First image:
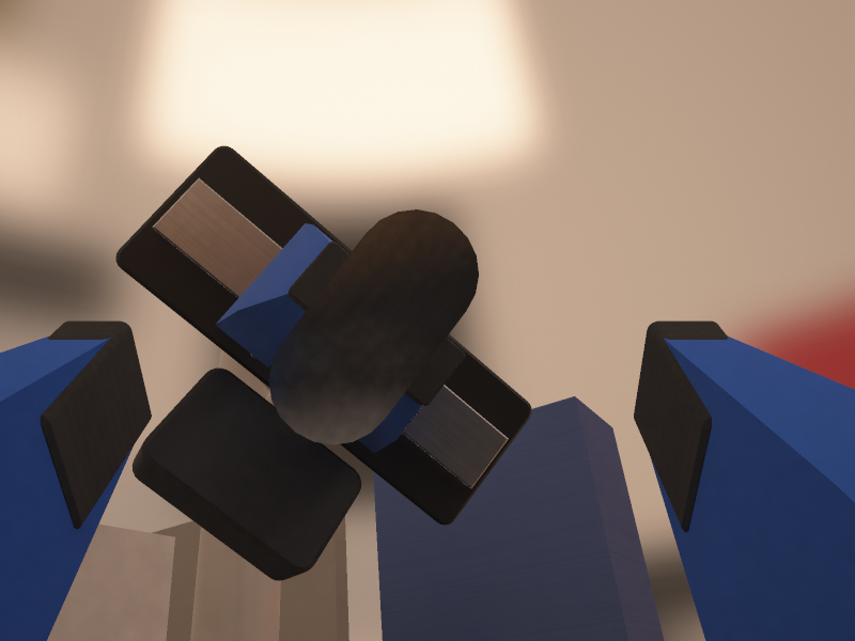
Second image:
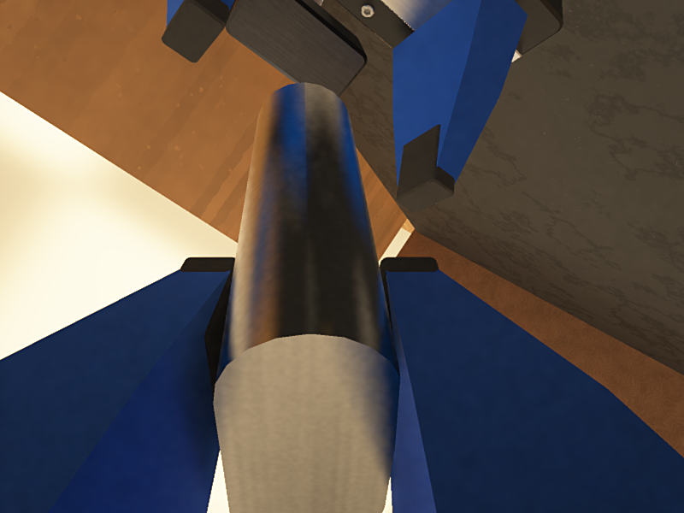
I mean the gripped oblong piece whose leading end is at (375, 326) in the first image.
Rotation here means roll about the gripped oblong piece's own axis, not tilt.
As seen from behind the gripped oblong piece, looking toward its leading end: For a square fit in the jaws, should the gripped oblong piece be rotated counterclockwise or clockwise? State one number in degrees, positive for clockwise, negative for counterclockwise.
-3.1
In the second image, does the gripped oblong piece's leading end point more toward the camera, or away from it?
away
